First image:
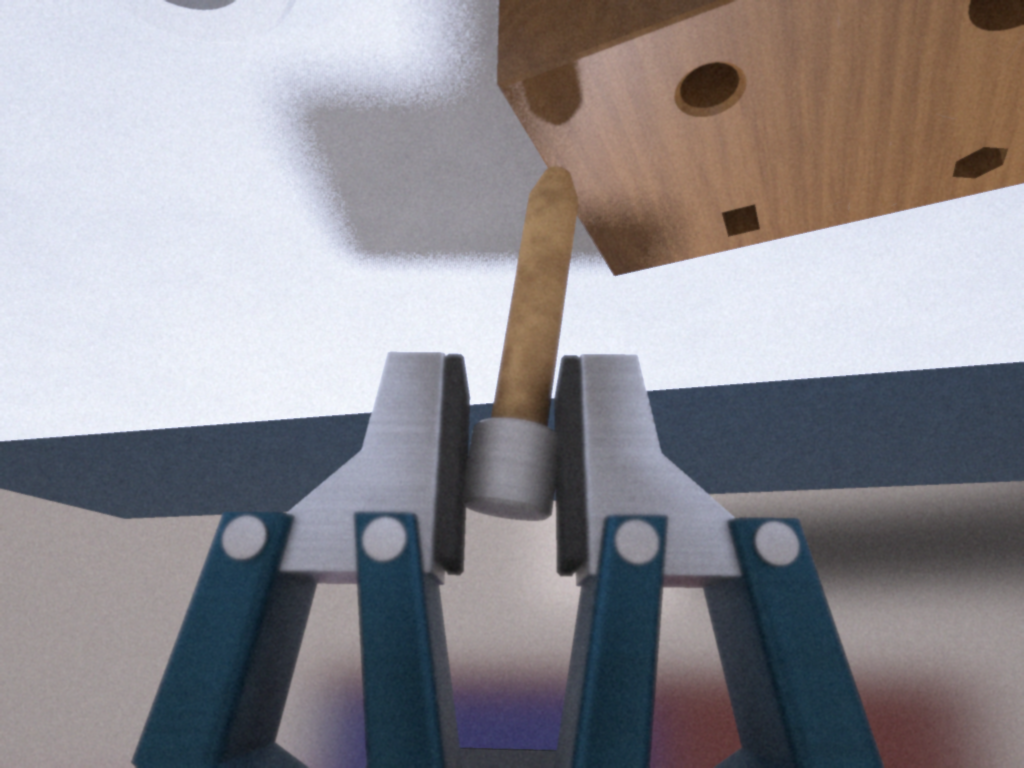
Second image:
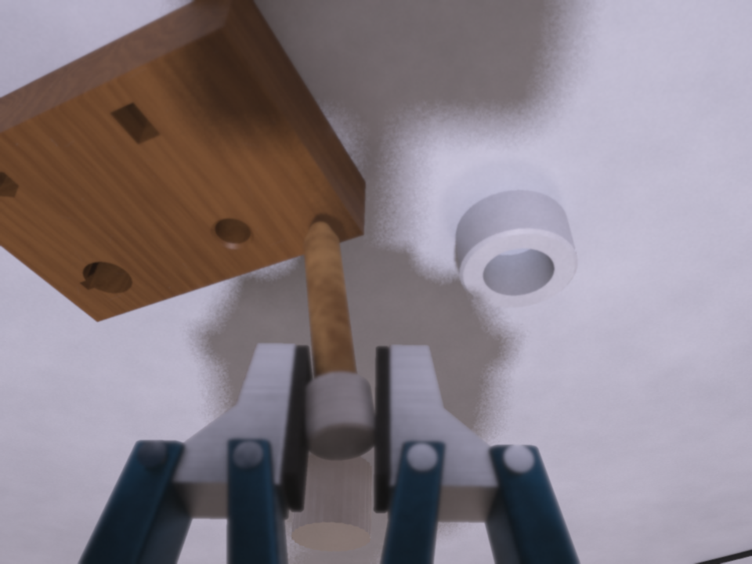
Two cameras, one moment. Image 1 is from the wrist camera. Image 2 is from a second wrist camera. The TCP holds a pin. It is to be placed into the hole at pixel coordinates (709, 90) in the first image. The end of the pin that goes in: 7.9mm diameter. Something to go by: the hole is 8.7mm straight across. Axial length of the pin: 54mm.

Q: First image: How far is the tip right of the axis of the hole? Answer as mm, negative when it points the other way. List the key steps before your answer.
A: Tip at (557, 175), hole at (709, 90)
Gap along the axis ≈ 8.0 mm
Pushed straight in, it lands at (556, 136)
Its miss has a component of 156.6 px left
Scale that way ≈ 6.51 px/mm
Offset = 156.6 / 6.51 = 24.1 mm
Final answer: -24.1

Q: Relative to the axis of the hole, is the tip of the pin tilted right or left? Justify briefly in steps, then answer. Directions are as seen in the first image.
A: Tip at (557, 175)
50 mm back along its center line: (510, 481)
If it were straight, that would be at (563, 483)
The difference has a component of 53.2 px left
At about 7.48 px/mm, that's 53.2 / 7.48 = 7.1 mm
Its rear end leans asin(7.1 / 50) = 8° that way, so its tip points right
Final answer: right

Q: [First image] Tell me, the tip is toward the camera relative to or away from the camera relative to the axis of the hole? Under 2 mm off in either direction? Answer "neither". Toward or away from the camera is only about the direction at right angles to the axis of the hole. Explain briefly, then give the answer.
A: The first image: tip at (557, 175), hole at (709, 90)
The second image: tip at (319, 229), hole at (232, 234)
Let g be the gap along the axis, d the offset away from the first image's camera, and s the offset to the right in the first image
s ≈ -24.0 mm
In the first image it looks 6.3 mm out along the axis: 0.71 g + 0.7 d + 0.11 s = 6.3
In the second image it looks -5.4 mm out along the axis: 0.72 g - 0.6 d + 0.35 s = -5.4
Solving: g = 8.0 mm, d = 4.6 mm
Final answer: away
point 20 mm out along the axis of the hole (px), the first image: (725, 199)
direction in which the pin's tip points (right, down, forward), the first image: [0.15, -0.92, 0.35]
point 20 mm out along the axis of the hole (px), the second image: (218, 297)
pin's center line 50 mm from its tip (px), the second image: (340, 423)
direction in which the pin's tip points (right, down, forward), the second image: [-0.13, -0.73, 0.67]
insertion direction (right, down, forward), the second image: [0.01, -0.75, 0.66]
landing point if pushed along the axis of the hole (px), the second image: (322, 205)

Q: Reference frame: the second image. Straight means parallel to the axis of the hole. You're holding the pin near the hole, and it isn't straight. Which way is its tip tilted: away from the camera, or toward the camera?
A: away

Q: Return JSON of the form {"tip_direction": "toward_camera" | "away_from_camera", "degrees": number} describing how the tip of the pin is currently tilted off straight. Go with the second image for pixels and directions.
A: {"tip_direction": "away_from_camera", "degrees": 3}

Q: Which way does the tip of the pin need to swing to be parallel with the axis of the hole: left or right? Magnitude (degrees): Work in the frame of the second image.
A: right, 7 deg

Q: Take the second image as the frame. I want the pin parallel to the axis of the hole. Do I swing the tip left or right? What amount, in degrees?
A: right, 7 deg
